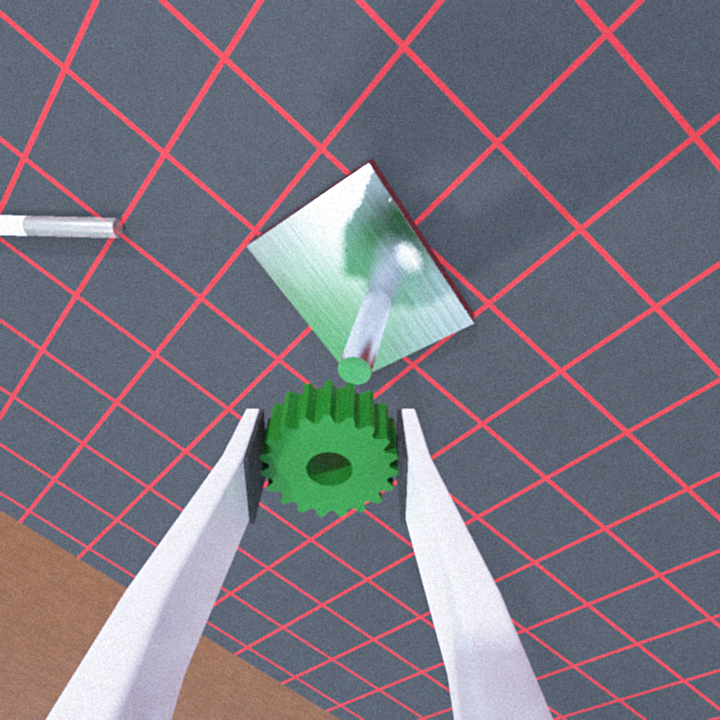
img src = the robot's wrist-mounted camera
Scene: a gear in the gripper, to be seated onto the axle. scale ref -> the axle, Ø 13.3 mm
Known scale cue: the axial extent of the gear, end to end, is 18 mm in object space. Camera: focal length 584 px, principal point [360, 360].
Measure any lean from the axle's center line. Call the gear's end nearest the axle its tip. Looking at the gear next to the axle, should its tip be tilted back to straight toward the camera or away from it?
Its tip should be tilted back toward the camera.

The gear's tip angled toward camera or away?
away

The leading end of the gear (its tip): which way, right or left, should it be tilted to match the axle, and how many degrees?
Right, 10°

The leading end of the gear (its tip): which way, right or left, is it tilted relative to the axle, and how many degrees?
Left, 10°

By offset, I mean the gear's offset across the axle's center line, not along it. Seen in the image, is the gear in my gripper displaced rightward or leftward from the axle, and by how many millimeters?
Leftward, 0.7 mm
